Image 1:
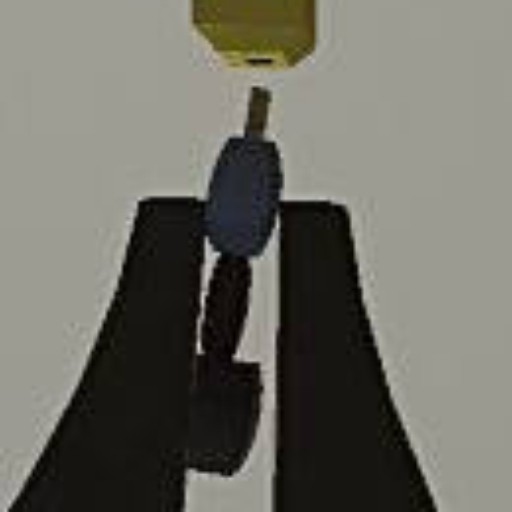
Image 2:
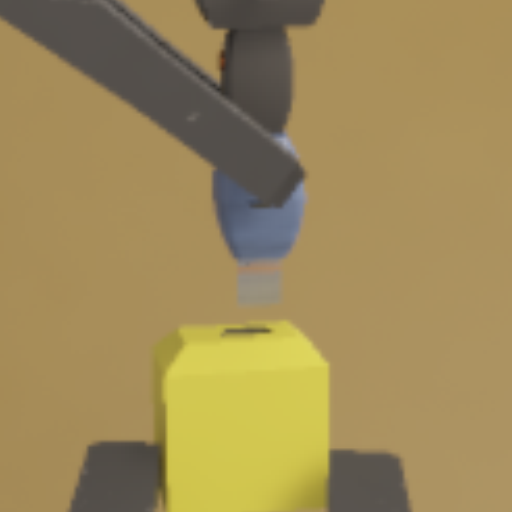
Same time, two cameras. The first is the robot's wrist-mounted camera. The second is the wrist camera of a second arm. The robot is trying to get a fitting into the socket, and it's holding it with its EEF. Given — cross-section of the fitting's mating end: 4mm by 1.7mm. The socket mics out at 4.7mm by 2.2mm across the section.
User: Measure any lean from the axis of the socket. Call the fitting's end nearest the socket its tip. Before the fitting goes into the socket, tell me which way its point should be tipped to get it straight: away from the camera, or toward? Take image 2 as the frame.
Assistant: Toward
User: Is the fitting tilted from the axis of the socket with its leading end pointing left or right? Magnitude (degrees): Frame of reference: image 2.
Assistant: 1.0° left
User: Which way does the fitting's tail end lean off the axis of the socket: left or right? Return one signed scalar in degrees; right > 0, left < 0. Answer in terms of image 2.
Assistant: 1.0
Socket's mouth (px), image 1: (260, 61)
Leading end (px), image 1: (262, 90)
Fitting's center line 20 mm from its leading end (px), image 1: (229, 292)
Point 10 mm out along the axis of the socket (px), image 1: (256, 164)
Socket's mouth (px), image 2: (246, 331)
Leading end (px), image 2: (257, 302)
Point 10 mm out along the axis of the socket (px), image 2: (244, 225)
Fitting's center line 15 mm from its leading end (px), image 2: (257, 146)
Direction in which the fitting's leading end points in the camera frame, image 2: [0.04, 0.98, 0.22]
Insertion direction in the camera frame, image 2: [0.04, 0.99, 0.10]
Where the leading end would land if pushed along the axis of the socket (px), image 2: (258, 329)
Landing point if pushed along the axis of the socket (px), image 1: (262, 63)
